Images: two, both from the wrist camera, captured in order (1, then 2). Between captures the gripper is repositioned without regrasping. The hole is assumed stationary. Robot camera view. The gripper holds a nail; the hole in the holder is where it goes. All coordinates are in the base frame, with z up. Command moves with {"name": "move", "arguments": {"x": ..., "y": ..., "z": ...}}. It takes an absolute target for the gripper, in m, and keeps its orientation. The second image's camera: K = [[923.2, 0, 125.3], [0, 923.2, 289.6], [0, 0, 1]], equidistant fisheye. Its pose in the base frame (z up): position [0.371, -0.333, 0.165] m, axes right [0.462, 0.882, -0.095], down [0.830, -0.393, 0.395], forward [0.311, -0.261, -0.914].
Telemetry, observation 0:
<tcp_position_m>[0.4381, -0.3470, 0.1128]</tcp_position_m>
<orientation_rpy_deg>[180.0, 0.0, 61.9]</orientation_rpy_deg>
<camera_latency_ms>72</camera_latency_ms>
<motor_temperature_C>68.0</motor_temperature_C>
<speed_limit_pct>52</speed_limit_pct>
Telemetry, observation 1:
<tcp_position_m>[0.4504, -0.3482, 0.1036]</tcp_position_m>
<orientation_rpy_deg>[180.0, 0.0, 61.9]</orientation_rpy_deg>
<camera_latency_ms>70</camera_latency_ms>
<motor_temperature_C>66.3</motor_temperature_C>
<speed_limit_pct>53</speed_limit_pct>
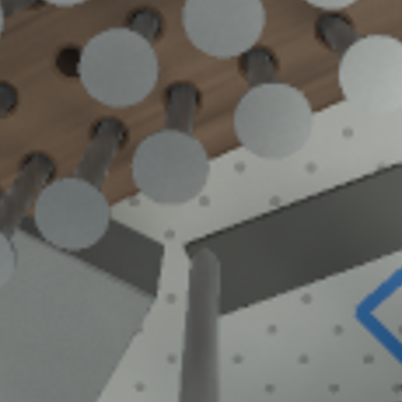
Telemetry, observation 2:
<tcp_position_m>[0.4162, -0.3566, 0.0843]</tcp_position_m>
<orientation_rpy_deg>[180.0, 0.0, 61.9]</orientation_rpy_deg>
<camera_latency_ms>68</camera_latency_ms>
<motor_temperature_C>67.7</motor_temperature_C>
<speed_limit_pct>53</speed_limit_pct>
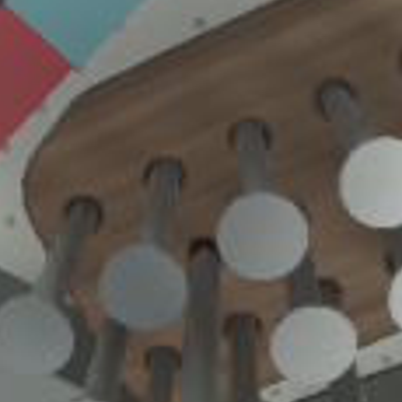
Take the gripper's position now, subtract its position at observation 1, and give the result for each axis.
[-0.0342, -0.0084, -0.0193]
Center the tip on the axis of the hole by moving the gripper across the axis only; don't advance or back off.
{"name": "move", "arguments": {"x": 0.4173, "y": -0.3572, "z": 0.0843}}
